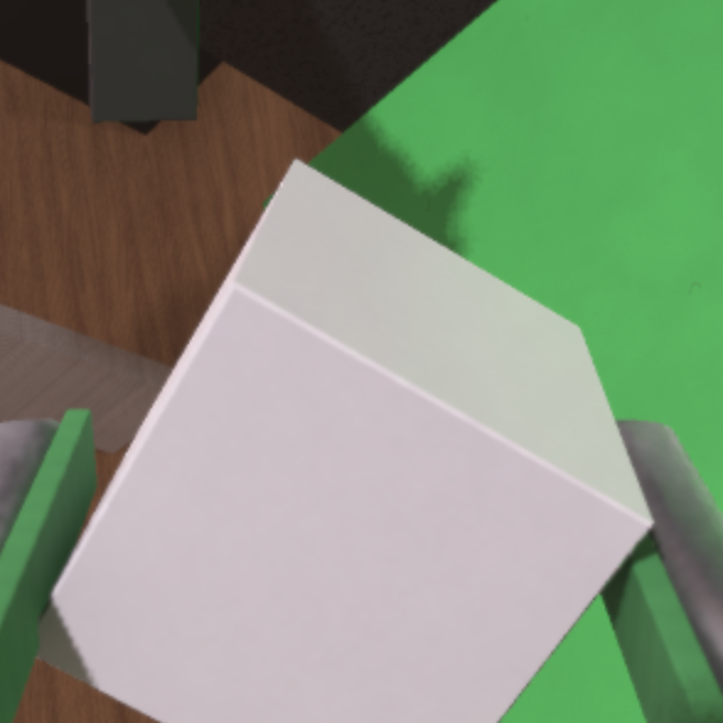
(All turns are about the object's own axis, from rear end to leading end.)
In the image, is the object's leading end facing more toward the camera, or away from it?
Away

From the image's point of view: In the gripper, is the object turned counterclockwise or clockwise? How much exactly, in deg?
Clockwise, 30°

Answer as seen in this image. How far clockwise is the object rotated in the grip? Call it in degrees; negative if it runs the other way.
30
